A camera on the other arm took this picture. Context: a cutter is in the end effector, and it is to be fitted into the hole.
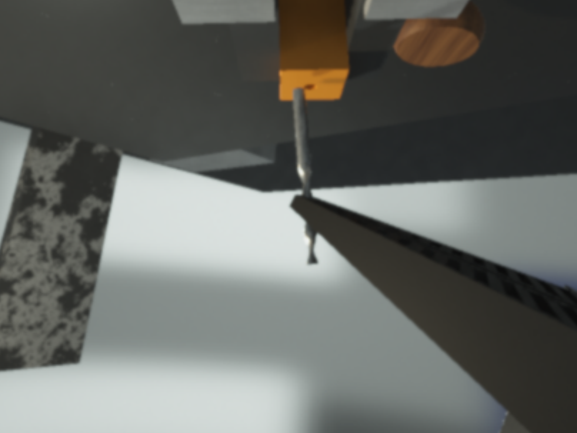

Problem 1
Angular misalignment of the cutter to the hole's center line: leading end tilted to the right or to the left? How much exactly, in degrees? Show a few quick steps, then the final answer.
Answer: Leading end at x=298, y=88
50 mm back along its center line: x=311, y=248
If it were straight, that would be at x=304, y=248
The difference has a component of 6.8 px to the right
At about 3.39 px/mm, that's 6.8 / 3.39 = 2.0 mm
Its rear end leans asin(2.0 / 50) = 2° that way, so its leading end points to the left
Answer: 2° left

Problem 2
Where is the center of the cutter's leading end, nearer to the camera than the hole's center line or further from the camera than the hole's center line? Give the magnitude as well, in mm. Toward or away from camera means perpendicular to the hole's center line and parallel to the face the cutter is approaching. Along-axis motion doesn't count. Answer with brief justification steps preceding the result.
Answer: Leading end at x=298, y=88, hole at x=310, y=87
Gap along the axis ≈ 2.7 mm
Pushed straight in, it lands at x=298, y=81
Its miss has a component of 6.4 px nearer to the camera
Scale that way ≈ 1.26 px/mm
Offset = 6.4 / 1.26 = 5.1 mm
Answer: 5.1 mm nearer

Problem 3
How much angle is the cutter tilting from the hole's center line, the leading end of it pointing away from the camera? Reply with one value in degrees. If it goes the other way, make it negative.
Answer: -6

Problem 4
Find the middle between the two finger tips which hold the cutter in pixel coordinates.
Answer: x=300, y=200
